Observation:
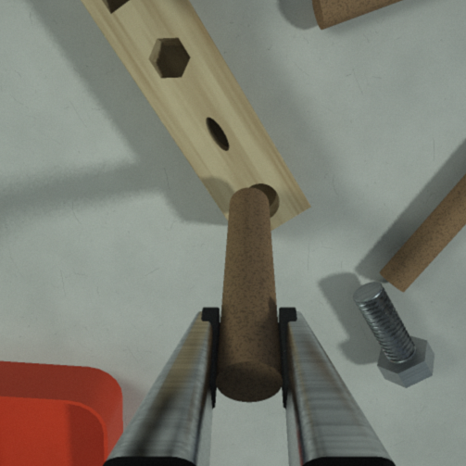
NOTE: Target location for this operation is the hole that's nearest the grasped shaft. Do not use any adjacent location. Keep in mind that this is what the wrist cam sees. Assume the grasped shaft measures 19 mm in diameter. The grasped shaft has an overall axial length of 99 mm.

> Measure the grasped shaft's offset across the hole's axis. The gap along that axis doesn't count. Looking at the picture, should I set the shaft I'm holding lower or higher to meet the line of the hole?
lower
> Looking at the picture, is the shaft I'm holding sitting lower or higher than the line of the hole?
higher
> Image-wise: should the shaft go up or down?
Down
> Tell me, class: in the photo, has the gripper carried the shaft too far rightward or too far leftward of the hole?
It has carried it too far leftward.
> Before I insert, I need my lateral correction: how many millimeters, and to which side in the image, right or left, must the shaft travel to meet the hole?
6.1 mm, right
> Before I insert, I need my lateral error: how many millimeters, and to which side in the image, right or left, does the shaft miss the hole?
6.1 mm, left
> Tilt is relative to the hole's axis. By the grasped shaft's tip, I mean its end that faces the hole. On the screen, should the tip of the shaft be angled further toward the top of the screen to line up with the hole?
No
